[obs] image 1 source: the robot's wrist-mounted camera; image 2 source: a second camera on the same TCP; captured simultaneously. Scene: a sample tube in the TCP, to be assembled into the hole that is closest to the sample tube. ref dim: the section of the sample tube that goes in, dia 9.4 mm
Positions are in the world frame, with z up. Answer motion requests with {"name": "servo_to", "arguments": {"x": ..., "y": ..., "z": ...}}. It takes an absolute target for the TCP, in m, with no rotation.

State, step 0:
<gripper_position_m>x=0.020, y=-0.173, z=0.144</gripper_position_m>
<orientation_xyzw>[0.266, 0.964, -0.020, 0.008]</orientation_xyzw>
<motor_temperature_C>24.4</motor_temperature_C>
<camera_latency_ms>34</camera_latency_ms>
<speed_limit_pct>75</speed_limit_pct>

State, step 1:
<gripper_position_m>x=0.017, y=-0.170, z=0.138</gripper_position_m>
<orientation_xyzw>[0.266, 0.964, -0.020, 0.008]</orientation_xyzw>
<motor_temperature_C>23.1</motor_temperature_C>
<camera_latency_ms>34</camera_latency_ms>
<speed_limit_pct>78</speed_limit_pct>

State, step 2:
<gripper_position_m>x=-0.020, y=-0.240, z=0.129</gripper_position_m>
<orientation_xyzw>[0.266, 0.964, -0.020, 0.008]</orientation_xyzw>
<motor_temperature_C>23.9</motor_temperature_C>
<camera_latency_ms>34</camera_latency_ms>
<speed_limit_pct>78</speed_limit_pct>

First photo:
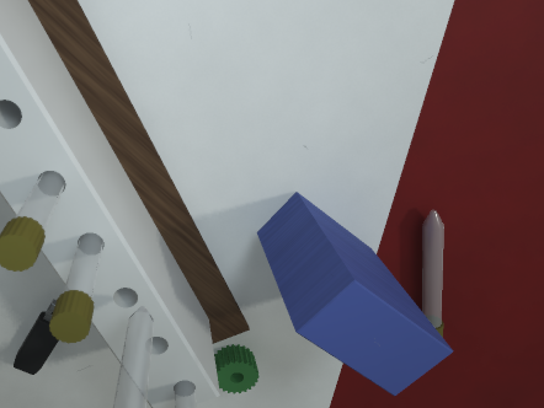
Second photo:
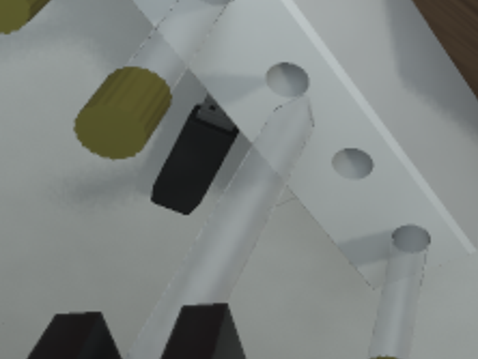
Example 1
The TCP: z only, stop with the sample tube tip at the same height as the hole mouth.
{"name": "servo_to", "arguments": {"x": -0.020, "y": -0.240, "z": 0.118}}

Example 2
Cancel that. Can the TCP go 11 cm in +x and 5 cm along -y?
{"name": "servo_to", "arguments": {"x": 0.090, "y": -0.290, "z": 0.129}}

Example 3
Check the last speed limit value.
78%
